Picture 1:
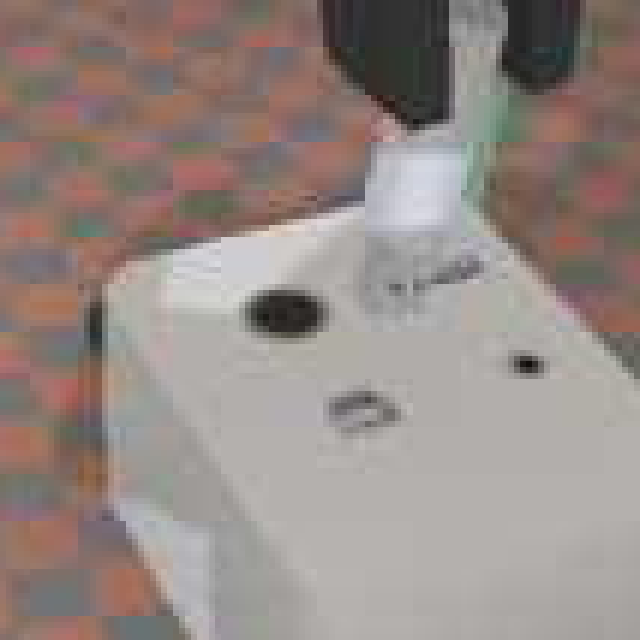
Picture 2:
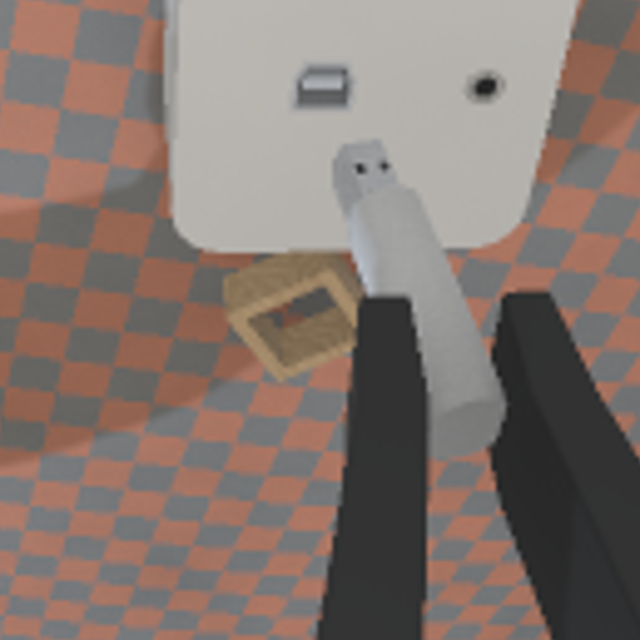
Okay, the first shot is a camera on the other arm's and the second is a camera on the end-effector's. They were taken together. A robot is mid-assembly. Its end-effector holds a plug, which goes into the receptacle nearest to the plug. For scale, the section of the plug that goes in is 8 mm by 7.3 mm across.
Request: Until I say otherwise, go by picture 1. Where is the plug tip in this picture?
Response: (384, 301)
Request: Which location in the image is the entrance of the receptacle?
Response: (361, 411)
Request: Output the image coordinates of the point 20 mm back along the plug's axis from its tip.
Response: (415, 183)
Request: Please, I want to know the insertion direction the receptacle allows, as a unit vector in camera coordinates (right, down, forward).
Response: [-0.02, 0.85, 0.53]
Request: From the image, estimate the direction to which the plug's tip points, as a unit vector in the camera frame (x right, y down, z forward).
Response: [-0.17, 0.83, 0.53]
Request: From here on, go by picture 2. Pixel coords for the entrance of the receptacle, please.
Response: (324, 86)
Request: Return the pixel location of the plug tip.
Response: (358, 159)
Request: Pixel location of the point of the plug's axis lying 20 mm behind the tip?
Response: (399, 258)
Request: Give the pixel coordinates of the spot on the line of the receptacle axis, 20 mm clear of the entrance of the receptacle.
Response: (343, 165)
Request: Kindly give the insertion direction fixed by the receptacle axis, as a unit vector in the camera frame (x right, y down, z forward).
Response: [-0.04, -0.62, 0.78]
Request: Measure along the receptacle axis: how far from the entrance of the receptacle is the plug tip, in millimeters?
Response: 18.3 mm
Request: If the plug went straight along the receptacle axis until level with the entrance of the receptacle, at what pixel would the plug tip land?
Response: (340, 86)
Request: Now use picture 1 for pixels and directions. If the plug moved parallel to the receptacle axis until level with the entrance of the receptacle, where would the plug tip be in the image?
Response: (378, 406)
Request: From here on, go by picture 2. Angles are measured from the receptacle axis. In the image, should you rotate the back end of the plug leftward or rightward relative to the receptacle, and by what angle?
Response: Leftward, 6°
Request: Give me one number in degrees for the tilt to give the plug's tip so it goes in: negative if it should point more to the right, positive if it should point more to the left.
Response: -6°
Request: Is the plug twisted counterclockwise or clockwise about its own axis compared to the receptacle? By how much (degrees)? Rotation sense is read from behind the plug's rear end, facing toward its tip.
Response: Hard to tell from this view: somewhere between 3° clockwise and 26° counterclockwise. A closer look or another angle would help.
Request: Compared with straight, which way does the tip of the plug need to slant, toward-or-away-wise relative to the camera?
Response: Away from the camera
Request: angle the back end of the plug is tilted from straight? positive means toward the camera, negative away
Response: -7°
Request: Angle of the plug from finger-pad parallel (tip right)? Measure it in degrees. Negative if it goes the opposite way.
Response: -10
